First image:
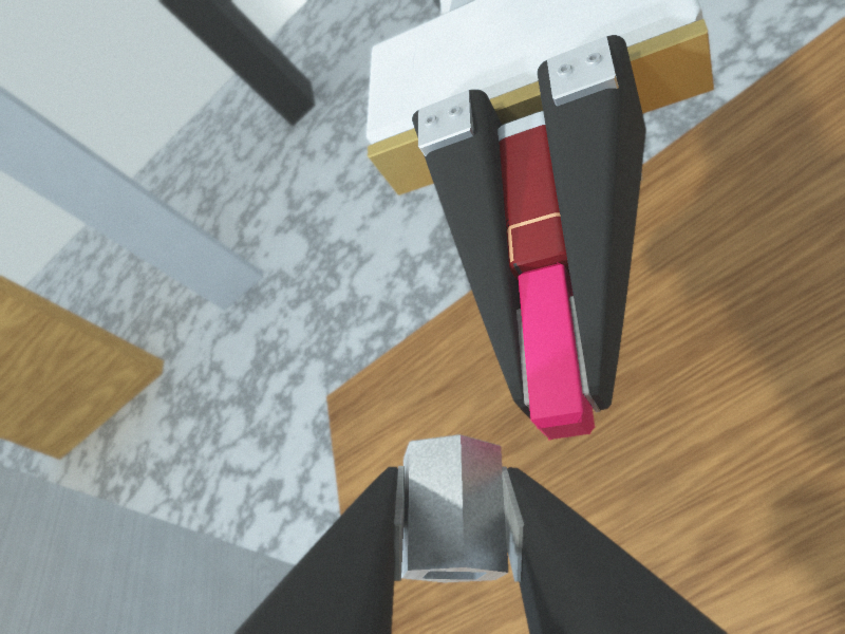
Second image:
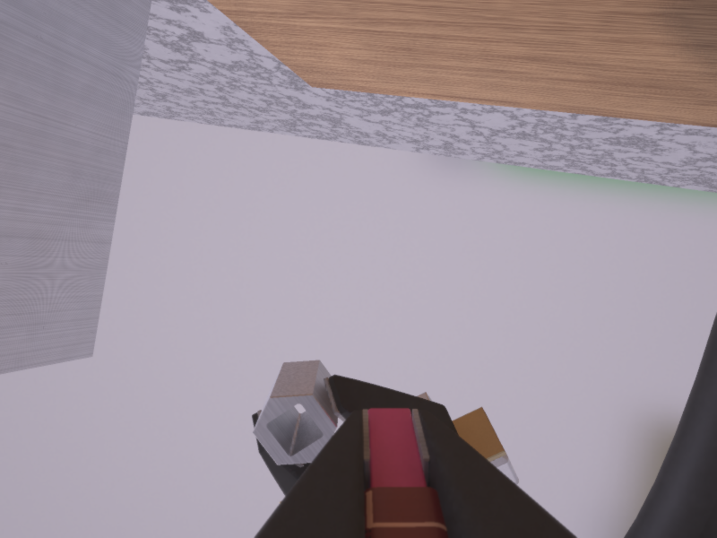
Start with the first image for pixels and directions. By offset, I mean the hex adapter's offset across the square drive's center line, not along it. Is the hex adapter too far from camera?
Yes
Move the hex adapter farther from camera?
No
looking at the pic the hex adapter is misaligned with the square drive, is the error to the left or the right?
to the left
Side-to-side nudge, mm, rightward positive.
27.9 mm
